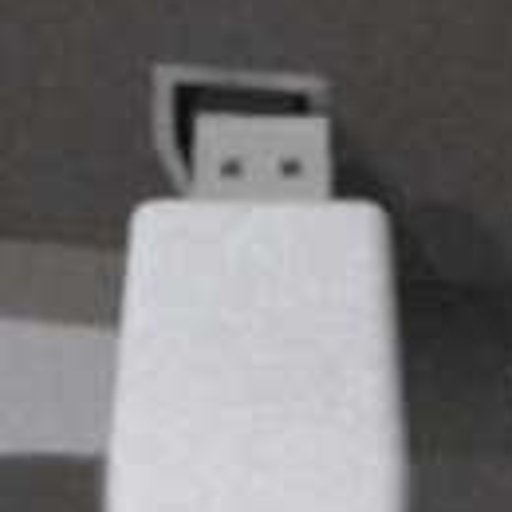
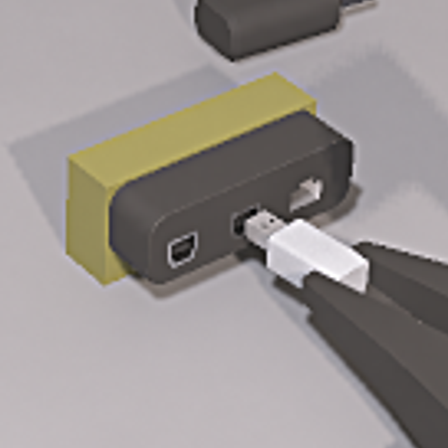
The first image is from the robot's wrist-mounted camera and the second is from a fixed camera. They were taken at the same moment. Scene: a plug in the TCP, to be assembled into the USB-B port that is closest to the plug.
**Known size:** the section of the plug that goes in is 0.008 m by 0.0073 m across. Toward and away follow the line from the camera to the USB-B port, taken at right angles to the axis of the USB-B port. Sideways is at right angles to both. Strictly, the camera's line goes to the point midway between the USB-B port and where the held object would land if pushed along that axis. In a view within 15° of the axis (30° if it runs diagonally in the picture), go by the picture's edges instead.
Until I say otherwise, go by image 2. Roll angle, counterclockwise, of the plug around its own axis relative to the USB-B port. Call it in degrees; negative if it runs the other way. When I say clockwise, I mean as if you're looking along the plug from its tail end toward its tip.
0.4
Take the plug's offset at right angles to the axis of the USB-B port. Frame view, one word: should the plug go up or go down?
down
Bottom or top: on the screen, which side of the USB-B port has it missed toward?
top
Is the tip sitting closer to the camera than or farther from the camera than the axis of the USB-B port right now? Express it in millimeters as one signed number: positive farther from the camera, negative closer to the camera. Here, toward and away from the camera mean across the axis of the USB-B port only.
1.3
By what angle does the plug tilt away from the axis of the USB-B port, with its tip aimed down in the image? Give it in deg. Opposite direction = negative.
5.1
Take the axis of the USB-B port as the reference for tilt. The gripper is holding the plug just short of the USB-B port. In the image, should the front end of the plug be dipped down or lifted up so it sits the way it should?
up
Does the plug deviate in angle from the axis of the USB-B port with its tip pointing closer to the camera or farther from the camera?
closer
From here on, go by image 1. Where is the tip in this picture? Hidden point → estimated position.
(261, 162)
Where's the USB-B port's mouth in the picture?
(239, 137)
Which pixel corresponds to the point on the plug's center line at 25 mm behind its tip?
(258, 437)
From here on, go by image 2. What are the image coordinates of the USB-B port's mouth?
(245, 222)
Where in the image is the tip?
(253, 224)
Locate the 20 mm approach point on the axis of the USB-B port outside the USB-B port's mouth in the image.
(287, 255)
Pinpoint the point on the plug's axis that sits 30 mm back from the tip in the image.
(327, 269)
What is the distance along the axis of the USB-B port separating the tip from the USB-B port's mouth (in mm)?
2.1 mm
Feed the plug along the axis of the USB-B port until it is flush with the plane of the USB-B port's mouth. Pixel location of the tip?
(249, 221)
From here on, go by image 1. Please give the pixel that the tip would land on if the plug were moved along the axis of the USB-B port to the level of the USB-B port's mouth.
(265, 144)
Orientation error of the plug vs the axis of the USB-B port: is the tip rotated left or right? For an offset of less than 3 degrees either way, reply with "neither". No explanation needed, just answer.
left
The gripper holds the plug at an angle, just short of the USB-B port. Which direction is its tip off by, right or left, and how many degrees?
Left, 6.8 degrees
